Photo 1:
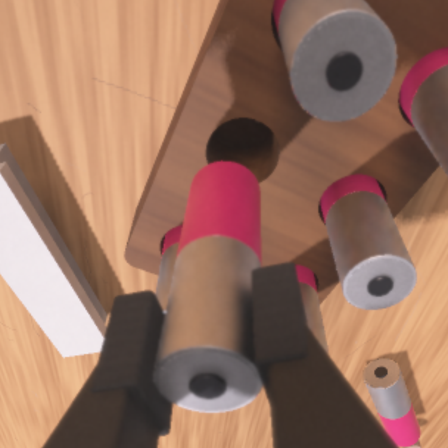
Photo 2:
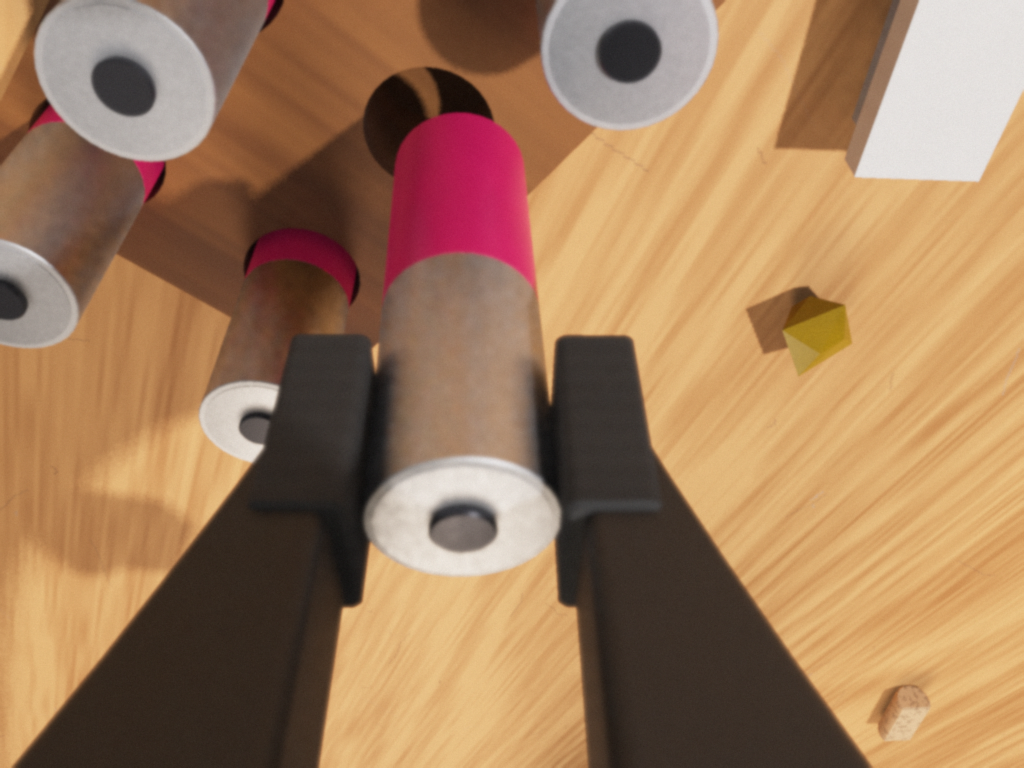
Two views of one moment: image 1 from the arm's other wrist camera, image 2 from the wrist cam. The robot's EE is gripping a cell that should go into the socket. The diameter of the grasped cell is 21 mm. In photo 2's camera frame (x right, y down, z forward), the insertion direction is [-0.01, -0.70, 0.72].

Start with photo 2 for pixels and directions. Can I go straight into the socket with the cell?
No. Tilt the cell's tail end 2° left, pivoting on its tip. Move the cell 5.8 mm left and 2.9 mm farther from the camera. Then guide it straight in.

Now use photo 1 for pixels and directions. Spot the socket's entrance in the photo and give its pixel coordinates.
[242, 154]

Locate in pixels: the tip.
[225, 193]

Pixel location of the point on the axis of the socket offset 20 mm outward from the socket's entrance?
[243, 186]

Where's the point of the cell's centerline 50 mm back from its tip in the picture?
[214, 310]

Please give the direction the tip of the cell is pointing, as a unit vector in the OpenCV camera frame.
[0.03, -0.69, 0.72]

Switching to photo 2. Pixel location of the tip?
[460, 171]

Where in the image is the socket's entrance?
[429, 131]

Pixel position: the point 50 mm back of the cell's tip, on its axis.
[461, 389]

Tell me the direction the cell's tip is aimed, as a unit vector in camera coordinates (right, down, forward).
[-0.05, -0.71, 0.71]

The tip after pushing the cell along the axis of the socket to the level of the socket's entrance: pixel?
[463, 120]

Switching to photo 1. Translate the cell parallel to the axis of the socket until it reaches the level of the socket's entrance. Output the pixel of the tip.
[225, 164]

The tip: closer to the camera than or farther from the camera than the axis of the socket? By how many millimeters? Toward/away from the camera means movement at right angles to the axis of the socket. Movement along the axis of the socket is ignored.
farther, 3.6 mm

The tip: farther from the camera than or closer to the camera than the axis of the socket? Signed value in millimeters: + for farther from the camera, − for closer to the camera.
3.6
